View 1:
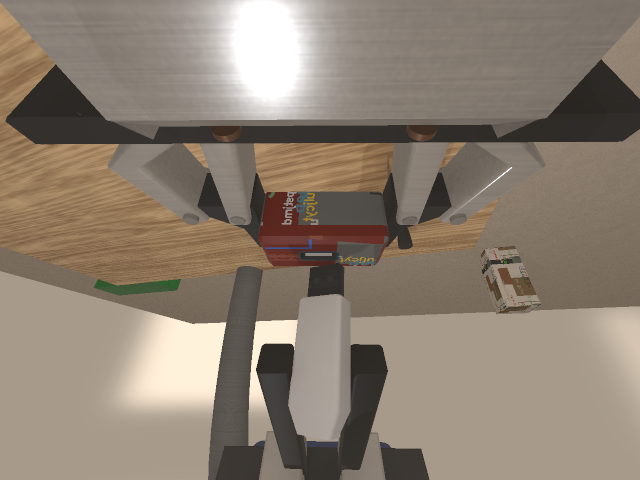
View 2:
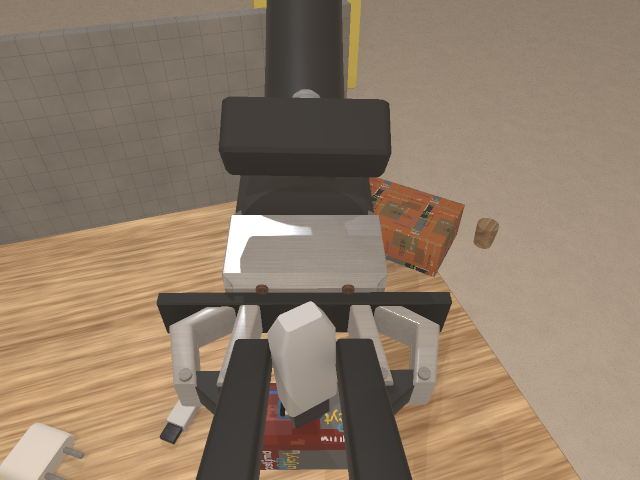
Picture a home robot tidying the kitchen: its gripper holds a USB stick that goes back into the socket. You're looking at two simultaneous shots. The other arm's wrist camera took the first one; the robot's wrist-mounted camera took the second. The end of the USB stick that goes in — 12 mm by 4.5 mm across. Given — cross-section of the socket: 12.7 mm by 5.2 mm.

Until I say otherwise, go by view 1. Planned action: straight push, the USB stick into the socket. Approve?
No. Swing the USB stick's back end 3.3 degrees to the right, pivoting on its leading end. Turn it 28.4 degrees clockwise, as seen from its back end. Move the USB stick 3.0 mm to the left and 3.5 mm toward the viewer. Then slide it straight in.

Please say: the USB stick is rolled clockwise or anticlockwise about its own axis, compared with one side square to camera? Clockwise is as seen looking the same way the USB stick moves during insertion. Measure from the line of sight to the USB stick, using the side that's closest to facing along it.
Anticlockwise

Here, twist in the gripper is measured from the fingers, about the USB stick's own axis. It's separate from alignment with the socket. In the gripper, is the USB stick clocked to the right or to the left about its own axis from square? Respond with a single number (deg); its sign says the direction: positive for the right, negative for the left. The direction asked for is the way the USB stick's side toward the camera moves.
-28.4

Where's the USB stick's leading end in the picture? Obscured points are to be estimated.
(327, 267)

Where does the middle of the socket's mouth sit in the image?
(318, 256)

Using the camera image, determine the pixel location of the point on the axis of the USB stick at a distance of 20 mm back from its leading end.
(323, 324)

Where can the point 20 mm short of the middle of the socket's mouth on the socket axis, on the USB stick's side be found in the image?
(317, 312)

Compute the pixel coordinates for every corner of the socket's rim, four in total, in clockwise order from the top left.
(300, 252), (336, 252), (336, 259), (301, 259)

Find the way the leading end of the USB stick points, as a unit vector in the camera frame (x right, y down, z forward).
[0.07, -0.85, 0.52]

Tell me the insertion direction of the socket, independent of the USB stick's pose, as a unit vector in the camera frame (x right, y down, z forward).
[0.01, -0.86, 0.51]

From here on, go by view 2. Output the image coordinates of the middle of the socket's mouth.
(300, 408)

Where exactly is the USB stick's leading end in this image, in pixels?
(309, 414)

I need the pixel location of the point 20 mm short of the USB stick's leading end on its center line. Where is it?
(306, 379)

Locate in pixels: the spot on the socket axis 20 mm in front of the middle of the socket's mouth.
(299, 374)

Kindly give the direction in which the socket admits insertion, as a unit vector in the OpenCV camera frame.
[-0.01, 0.73, 0.69]

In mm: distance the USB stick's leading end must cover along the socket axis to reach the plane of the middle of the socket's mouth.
2.8 mm

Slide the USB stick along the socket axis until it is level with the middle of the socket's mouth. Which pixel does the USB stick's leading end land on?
(309, 419)

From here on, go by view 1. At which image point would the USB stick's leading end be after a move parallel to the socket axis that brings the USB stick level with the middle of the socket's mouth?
(327, 260)

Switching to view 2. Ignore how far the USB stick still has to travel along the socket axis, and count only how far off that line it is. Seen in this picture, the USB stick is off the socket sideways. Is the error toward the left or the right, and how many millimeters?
Toward the right, 3.0 mm

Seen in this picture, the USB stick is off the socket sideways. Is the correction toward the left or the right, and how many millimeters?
Toward the left, 3.0 mm

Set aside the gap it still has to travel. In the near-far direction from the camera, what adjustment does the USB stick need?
Move it farther from the camera.

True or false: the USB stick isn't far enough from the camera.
True
